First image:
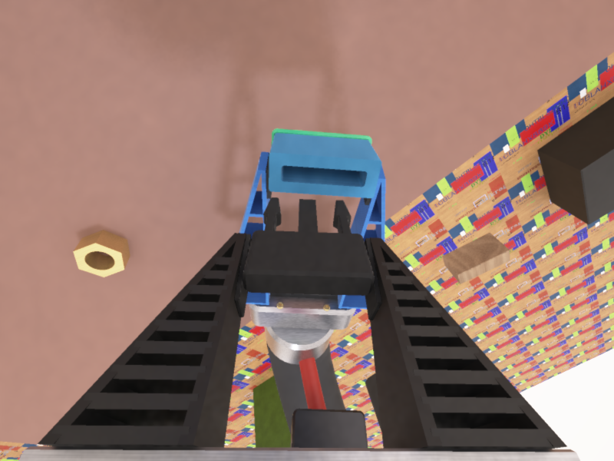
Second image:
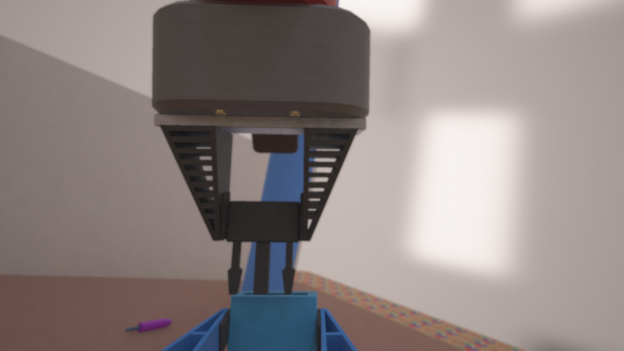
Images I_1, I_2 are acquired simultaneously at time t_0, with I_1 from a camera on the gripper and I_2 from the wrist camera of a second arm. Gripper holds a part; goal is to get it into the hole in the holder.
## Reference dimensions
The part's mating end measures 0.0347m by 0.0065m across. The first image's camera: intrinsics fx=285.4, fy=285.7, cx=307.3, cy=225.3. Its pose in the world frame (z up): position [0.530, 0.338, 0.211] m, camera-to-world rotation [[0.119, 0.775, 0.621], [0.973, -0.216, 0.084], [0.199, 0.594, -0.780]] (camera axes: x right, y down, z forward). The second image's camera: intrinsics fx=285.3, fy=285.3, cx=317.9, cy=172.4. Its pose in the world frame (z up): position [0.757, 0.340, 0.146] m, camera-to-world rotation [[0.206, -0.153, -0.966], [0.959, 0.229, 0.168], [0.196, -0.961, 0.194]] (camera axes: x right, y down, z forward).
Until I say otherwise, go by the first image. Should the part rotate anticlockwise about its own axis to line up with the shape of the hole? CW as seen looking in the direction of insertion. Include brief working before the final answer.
Across its leading end, its midline runs from [270, 204] to [343, 206]
Matched to the hole, that would run from [270, 203] to [342, 207]
So it's rolled about 2° anticlockwise
So: no
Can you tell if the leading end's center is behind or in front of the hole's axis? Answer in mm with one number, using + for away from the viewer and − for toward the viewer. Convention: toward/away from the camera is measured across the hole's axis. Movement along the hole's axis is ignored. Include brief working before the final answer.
The first image: leading end at [307, 205], hole at [323, 176]
The second image: leading end at [261, 293], hole at [276, 293]
Let g be the gap along the axis, d the offset away from the first image's camera, and s the offset to the right in the first image
s ≈ -8.1 mm
In the first image it looks 11.0 mm out along the axis: 0.41 g + 0.91 d + 0.07 s = 11.0
In the second image it looks 0.2 mm out along the axis: 0.99 g - 0.16 d + 0.01 s = 0.2
Solving: g = 2.2 mm, d = 11.7 mm
So: 11.7
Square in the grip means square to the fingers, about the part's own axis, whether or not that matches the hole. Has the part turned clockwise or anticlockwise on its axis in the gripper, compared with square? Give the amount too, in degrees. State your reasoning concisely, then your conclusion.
Across its leading end, its midline runs from [270, 204] to [343, 206]
Square in the fingers, that would run from [270, 204] to [343, 206]
So it's rolled about 0°
So: 0 degrees
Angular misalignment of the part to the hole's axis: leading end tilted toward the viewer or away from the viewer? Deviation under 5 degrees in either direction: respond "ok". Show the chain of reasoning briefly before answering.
If it were straight, the part would be seen about 30° from end-on
It's seen about 30° from end-on
Its tail end leans 30 - 30 = 0°
So: ok
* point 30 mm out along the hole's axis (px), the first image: [329, 214]
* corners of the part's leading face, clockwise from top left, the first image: [270, 197], [343, 200], [342, 213], [270, 210]
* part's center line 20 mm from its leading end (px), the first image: [307, 232]
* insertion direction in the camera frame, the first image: [-0.01, -0.56, 0.83]
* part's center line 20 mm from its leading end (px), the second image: [263, 253]
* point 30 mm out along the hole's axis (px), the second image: [278, 238]
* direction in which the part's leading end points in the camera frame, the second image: [-0.01, 0.97, -0.24]
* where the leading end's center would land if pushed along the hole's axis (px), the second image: [260, 298]
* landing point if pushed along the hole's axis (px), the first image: [306, 203]
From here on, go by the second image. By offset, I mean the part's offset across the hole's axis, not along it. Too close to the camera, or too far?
Too close.
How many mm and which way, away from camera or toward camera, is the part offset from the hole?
11.9 mm toward the camera.
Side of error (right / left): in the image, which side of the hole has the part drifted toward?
Left
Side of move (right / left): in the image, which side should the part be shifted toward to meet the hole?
Right
